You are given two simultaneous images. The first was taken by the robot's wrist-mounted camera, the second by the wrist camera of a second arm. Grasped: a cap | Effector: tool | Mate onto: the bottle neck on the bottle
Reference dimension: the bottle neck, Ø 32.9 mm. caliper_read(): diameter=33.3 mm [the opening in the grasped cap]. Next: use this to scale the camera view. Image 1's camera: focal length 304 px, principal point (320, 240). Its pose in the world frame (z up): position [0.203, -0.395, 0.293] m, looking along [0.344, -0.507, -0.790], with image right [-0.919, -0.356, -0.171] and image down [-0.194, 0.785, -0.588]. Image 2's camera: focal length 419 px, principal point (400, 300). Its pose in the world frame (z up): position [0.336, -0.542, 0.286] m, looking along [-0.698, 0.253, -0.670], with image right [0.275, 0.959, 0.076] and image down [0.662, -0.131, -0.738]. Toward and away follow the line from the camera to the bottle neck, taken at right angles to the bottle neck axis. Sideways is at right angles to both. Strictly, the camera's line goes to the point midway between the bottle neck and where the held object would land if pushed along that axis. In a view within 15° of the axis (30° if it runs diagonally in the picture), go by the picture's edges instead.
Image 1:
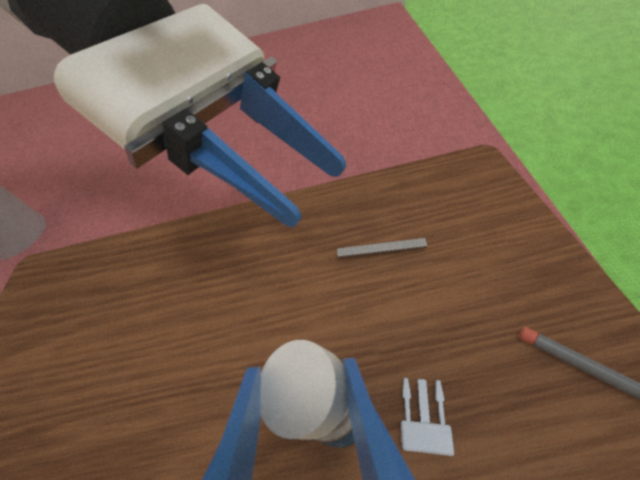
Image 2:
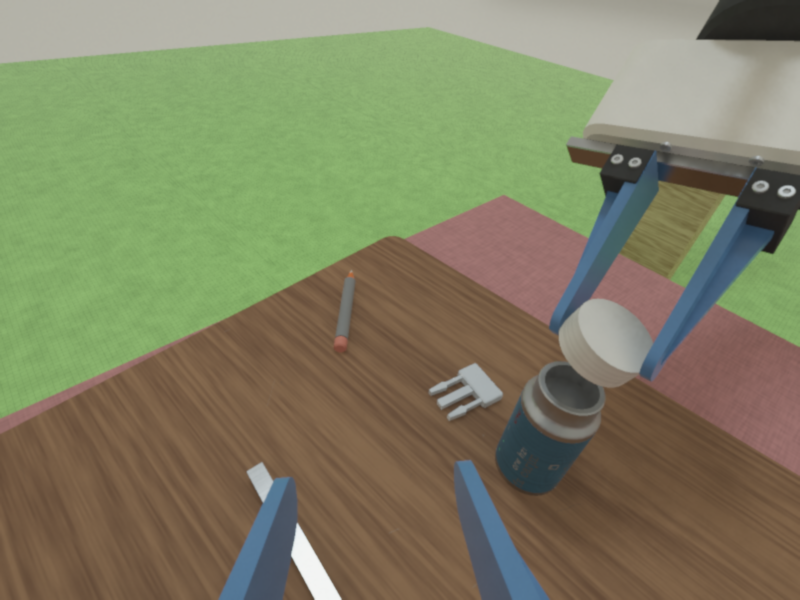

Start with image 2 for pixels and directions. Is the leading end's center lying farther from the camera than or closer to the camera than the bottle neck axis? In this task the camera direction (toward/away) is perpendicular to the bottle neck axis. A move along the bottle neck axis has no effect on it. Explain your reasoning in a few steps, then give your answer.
Image 2: leading end at (594, 350), bottle neck at (572, 386)
Image 1: leading end at (311, 390), bottle neck at (320, 393)
Let g be the gap along the axis, d the offset away from image 2's camera, and s the offset to the right in image 2
s ≈ 0.5 mm
In image 2 it looks 19.5 mm out along the axis: 0.7 g + 0.72 d = 19.5
In image 1 it looks 3.8 mm out along the axis: 0.24 g - 0.84 d + 0.48 s = 3.8
Solving: g = 24.9 mm, d = 2.9 mm
So: farther

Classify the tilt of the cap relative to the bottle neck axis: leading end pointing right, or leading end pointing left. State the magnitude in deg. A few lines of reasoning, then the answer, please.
Leading end at (594, 350)
10 mm back along its center line: (608, 339)
If it were straight, that would be at (603, 335)
The difference has a component of 6.9 px right
At about 2.48 px/mm, that's 6.9 / 2.48 = 2.8 mm
Its back end leans asin(2.8 / 10) = 16° that way, so its leading end points left
So: 16° left
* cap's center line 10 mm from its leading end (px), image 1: (300, 387)
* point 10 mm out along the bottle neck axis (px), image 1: (316, 389)
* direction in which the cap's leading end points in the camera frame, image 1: [0.44, 0.50, 0.75]
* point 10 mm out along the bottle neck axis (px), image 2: (579, 373)
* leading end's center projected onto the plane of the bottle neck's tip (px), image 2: (575, 382)
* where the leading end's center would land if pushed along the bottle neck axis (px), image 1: (320, 399)

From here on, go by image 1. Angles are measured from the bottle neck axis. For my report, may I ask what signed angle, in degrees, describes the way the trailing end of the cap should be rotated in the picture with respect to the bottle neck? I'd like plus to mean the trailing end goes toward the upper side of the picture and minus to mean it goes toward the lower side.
+3°

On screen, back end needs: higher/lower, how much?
Higher, 3°
